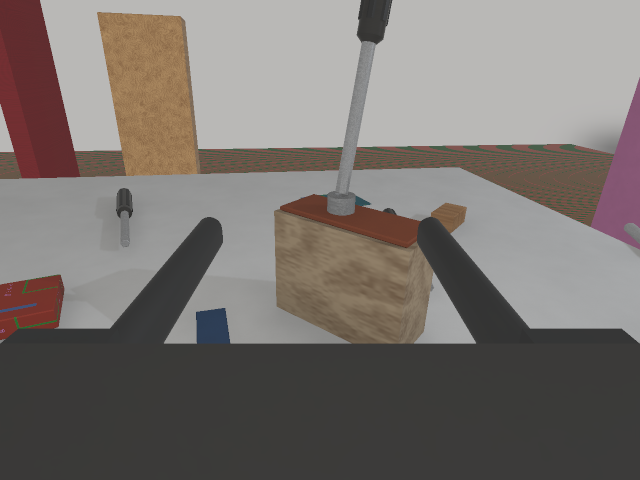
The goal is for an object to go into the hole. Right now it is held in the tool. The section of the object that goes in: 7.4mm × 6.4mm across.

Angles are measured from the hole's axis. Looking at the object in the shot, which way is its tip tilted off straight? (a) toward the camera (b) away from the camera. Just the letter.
a

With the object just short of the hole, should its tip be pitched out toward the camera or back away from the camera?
Back away from the camera

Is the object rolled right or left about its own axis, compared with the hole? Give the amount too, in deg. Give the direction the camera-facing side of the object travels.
Unclear from this view: probably between 35° left and 1° right. I'd look again from closer, or from another side.

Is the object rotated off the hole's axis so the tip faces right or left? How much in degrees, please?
Left, 8°

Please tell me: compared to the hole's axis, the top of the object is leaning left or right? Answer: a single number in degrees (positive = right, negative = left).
8

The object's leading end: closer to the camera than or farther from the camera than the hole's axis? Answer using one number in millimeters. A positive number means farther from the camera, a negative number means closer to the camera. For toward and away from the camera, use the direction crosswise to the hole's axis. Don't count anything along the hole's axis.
-5.9

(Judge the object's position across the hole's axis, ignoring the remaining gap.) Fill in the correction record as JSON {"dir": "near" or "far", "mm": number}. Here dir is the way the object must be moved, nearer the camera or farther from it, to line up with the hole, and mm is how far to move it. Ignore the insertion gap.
{"dir": "far", "mm": 5.9}

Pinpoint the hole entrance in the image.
(341, 194)

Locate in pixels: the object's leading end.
(341, 193)

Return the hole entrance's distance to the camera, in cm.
23.0 cm

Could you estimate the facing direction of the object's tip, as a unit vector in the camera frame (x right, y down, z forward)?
[-0.17, 0.96, 0.24]

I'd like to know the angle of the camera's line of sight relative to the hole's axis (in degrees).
73°

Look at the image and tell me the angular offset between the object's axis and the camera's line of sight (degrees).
83°

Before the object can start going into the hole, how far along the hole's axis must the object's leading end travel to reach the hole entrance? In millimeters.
2.7 mm

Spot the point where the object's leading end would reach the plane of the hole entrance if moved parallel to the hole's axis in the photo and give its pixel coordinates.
(341, 197)

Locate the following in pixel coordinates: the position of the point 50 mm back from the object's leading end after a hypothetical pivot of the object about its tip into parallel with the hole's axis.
(346, 99)

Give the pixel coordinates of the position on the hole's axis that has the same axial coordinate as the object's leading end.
(341, 190)
